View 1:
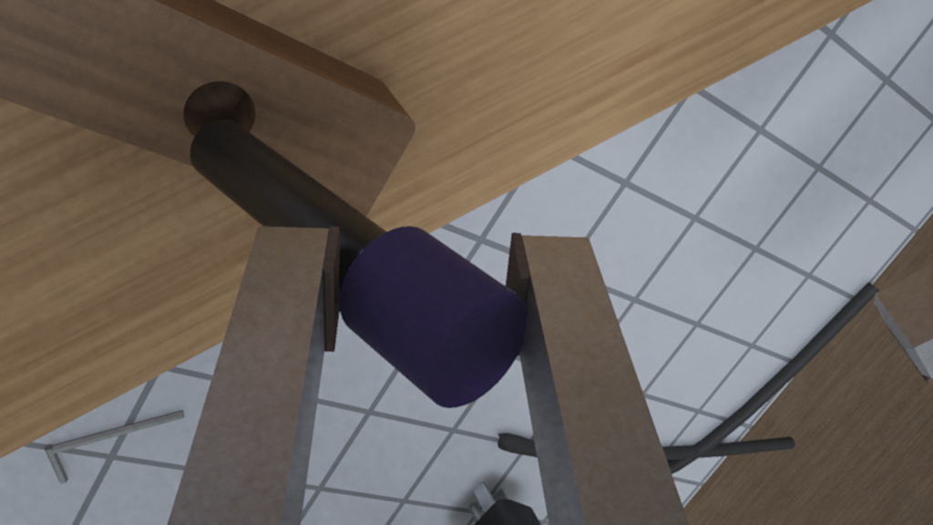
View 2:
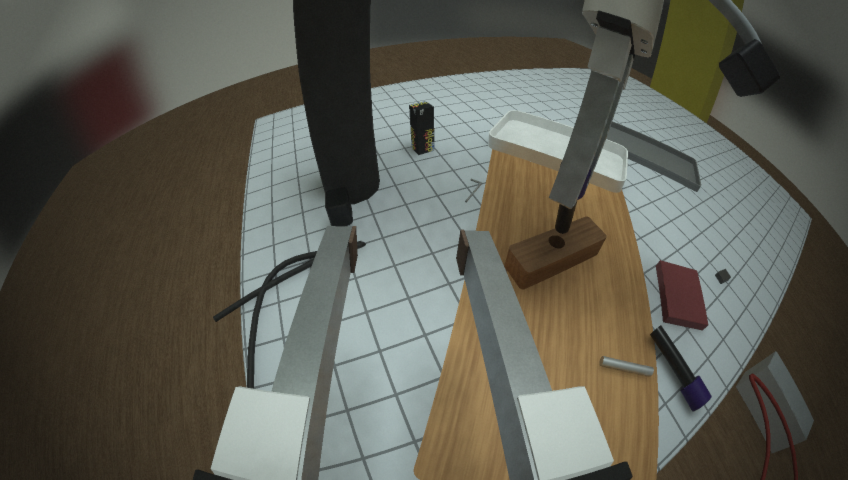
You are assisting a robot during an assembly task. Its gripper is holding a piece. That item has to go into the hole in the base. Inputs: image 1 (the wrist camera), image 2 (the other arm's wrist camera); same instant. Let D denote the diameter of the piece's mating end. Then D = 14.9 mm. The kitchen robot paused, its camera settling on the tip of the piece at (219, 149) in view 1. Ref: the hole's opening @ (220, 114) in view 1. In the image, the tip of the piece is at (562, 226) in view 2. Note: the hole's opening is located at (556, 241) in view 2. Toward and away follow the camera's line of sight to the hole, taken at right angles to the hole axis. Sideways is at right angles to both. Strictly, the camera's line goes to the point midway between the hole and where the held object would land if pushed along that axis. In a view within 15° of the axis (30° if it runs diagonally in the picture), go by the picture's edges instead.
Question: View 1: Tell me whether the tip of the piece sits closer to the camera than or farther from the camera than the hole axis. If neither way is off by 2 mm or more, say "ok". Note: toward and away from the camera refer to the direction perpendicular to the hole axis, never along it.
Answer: ok
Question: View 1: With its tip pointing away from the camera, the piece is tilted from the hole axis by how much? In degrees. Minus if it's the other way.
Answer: -5
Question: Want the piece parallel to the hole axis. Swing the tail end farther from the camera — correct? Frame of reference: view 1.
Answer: no
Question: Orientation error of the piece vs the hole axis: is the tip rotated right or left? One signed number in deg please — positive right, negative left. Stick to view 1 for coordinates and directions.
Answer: -20
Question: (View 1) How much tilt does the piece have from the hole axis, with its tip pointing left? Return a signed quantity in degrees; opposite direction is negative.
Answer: 20
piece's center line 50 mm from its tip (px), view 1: (340, 243)
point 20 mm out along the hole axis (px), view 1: (231, 147)
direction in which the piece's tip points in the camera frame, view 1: [-0.67, -0.46, 0.59]
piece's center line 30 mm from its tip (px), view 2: (566, 211)
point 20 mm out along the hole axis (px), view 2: (562, 227)
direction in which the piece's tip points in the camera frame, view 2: [0.26, 0.43, 0.86]
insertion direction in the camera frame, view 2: [0.03, 0.67, 0.74]
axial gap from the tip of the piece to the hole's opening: 19 mm
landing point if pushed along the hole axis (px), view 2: (557, 239)
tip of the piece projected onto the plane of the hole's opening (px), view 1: (209, 117)
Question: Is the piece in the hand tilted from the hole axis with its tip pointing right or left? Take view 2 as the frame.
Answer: right
